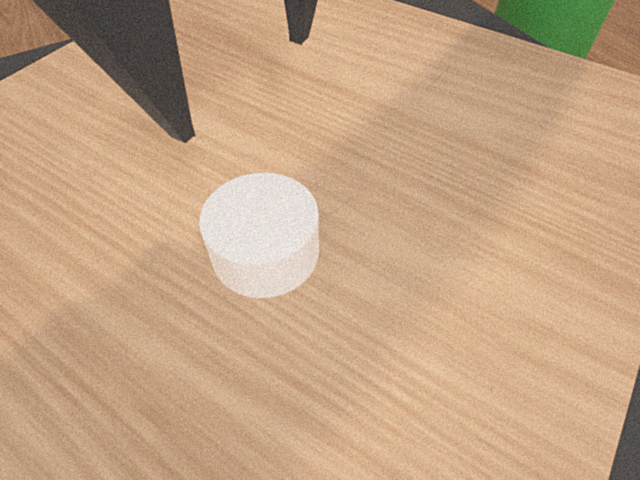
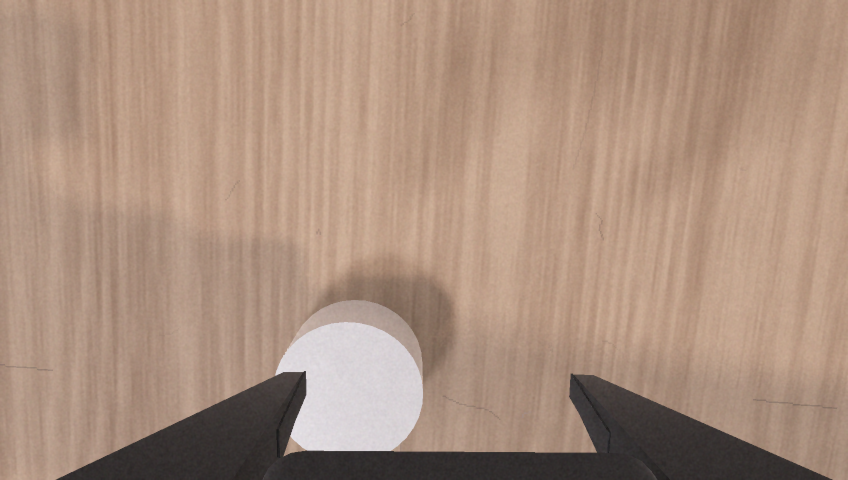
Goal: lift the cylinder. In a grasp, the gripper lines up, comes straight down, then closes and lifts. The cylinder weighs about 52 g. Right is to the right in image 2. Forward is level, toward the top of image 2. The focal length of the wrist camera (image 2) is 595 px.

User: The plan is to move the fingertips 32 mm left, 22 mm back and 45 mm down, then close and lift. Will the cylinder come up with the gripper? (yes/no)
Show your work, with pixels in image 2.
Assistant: Open fingertips: [241, 389] and [444, 391]
Their height above the table: 23 mm
Way in: clear.
The fingers overlap it by 4 mm from their tips.
Width at the pads: 51 mm
Once gripped, the pads press on it head-on.
Weight: about 52 g
Center of mass: [352, 378], 1 mm horizontally from the middle of where it's gripped
The pads can hold that.
Answer: yes

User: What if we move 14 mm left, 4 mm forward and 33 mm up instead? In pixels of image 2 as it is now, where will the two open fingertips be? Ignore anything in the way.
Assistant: [215, 427] and [547, 430]

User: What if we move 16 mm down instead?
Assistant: [315, 361] and [556, 363]

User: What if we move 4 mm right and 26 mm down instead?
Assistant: [332, 349] and [560, 351]

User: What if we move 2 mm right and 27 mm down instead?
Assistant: [327, 347] and [554, 349]

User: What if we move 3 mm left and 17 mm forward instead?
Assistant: [293, 323] and [561, 326]

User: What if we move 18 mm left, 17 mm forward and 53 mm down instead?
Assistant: [281, 276] and [484, 278]
